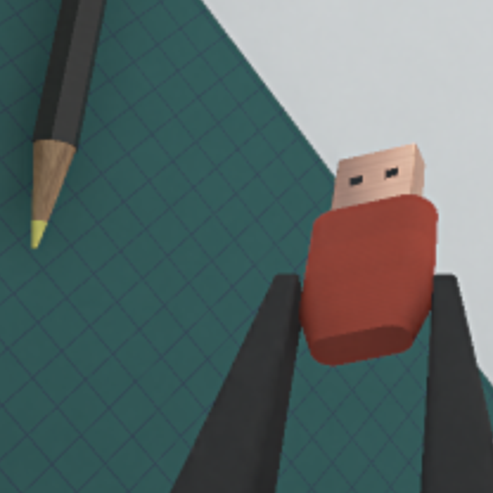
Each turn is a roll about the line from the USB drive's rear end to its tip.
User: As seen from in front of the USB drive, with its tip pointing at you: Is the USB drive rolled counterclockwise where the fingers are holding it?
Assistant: no
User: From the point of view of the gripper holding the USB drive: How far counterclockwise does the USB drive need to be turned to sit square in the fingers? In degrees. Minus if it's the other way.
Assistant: -16
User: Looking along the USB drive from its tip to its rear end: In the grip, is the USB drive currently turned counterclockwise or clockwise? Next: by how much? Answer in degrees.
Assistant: clockwise, 16°
